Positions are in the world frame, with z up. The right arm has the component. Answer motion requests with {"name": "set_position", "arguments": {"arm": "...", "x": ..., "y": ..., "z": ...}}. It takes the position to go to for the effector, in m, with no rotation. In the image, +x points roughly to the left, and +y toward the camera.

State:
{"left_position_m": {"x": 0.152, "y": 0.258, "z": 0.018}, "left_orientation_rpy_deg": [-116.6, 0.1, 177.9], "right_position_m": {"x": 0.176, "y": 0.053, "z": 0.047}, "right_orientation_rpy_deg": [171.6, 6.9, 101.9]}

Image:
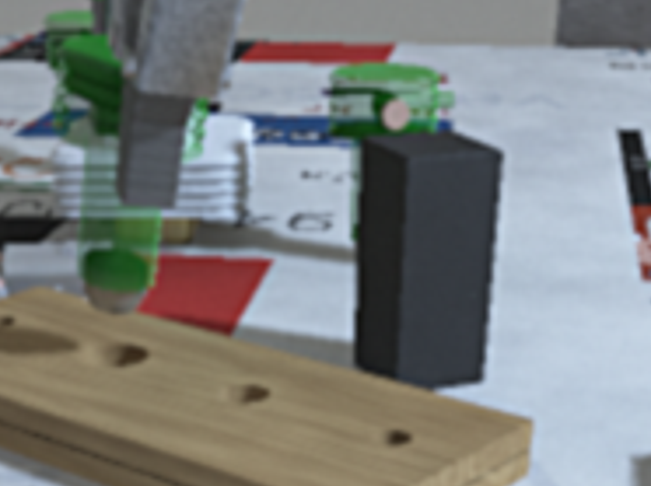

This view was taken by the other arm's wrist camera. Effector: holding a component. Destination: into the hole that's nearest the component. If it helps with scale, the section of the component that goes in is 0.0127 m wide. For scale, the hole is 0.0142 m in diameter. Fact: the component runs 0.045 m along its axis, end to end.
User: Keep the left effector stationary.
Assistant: {"name": "set_position", "arguments": {"arm": "left", "x": 0.152, "y": 0.258, "z": 0.018}}
